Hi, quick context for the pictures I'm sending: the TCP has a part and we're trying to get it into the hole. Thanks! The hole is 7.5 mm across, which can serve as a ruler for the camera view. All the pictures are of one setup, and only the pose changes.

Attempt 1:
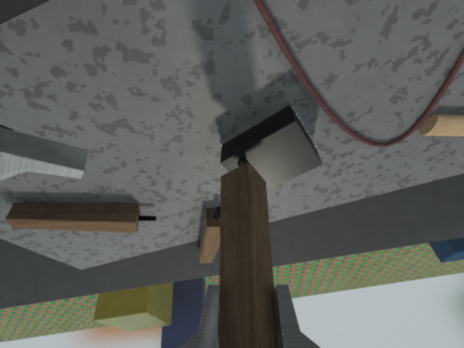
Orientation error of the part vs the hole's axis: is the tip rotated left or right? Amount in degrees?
0 degrees

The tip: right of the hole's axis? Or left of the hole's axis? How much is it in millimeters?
0.0 mm

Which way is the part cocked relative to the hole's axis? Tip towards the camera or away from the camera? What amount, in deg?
0 degrees

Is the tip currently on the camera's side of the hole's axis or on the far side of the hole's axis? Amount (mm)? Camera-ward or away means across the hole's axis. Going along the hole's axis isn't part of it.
0.0 mm

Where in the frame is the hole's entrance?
[243, 163]

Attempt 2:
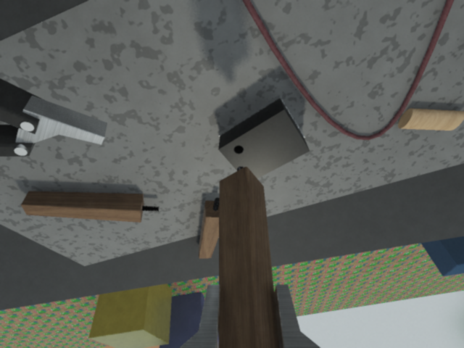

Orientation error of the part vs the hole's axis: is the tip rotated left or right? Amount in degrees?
1 degree left

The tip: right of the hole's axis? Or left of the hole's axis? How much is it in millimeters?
1.4 mm right

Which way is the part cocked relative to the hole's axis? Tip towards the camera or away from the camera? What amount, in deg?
0 degrees

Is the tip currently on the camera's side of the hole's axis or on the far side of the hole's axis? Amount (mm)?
1.0 mm to the far side

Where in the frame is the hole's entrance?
[238, 149]

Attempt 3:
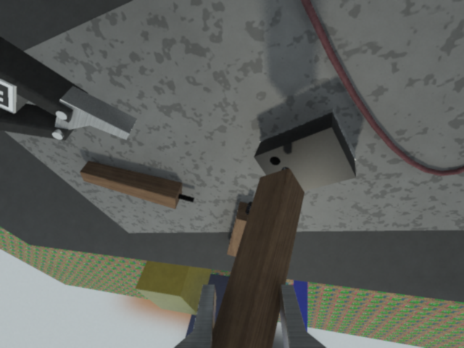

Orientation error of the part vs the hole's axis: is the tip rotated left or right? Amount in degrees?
0 degrees

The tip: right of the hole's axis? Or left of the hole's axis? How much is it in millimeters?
9.1 mm right

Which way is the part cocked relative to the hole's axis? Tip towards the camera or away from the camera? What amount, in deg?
0 degrees

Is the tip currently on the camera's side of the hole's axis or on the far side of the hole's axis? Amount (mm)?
1.7 mm to the camera's side

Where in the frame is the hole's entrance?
[275, 161]

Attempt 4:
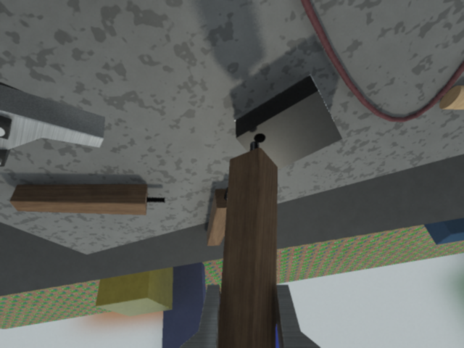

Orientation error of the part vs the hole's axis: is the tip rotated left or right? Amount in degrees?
7 degrees right

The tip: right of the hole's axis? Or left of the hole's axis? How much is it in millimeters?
3.8 mm left

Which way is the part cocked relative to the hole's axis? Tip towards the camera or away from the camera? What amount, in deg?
8 degrees towards

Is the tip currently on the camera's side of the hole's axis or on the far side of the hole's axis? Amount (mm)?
0.9 mm to the camera's side

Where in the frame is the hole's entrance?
[259, 138]

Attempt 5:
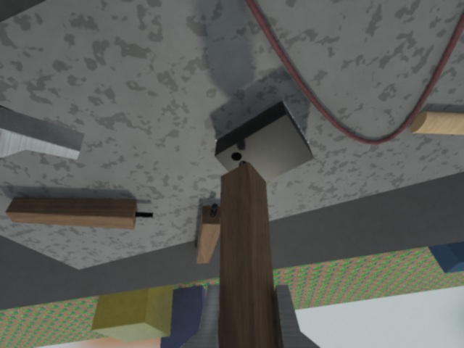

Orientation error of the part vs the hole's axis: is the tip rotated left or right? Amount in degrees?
0 degrees

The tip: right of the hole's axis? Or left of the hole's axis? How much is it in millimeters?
4.6 mm right

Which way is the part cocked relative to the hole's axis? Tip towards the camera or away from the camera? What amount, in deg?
2 degrees towards

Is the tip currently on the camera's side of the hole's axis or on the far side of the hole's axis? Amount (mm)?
0.5 mm to the far side

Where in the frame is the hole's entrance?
[236, 156]

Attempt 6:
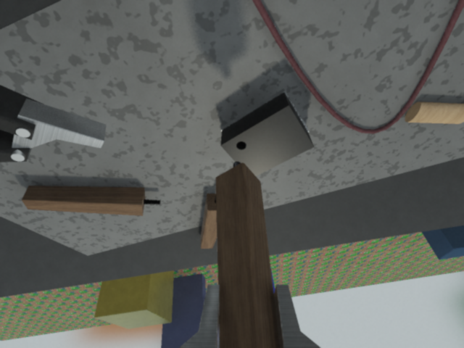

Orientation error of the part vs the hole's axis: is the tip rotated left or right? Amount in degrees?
2 degrees left

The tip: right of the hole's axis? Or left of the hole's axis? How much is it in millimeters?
3.3 mm left

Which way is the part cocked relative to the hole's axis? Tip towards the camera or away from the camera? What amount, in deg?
0 degrees

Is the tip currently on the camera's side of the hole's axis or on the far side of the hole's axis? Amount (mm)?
0.1 mm to the camera's side

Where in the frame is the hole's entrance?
[241, 145]

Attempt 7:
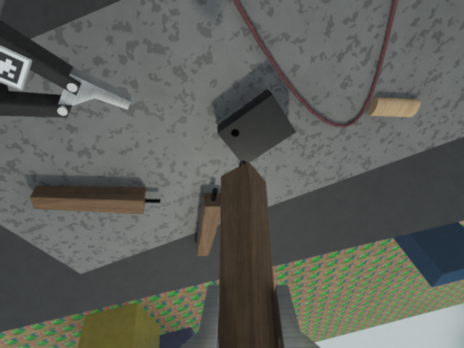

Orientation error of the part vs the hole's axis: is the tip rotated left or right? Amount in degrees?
6 degrees right

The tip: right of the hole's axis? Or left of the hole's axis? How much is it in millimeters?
1.3 mm right

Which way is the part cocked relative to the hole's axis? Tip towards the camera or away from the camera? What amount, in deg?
9 degrees towards

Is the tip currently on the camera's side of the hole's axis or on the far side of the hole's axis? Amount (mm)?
1.1 mm to the camera's side

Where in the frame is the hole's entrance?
[235, 133]

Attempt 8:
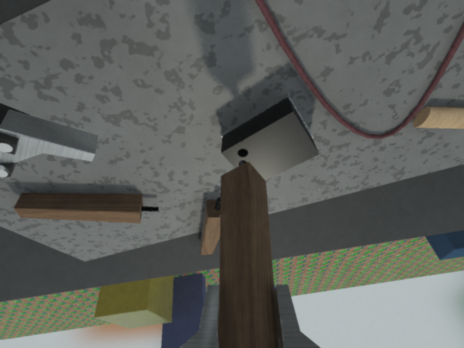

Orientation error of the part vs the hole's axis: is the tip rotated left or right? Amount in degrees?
0 degrees

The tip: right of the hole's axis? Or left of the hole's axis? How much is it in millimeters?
0.1 mm left

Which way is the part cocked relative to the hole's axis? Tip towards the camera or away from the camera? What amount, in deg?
0 degrees

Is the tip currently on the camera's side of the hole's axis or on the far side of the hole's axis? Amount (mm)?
0.2 mm to the far side

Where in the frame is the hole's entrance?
[242, 153]
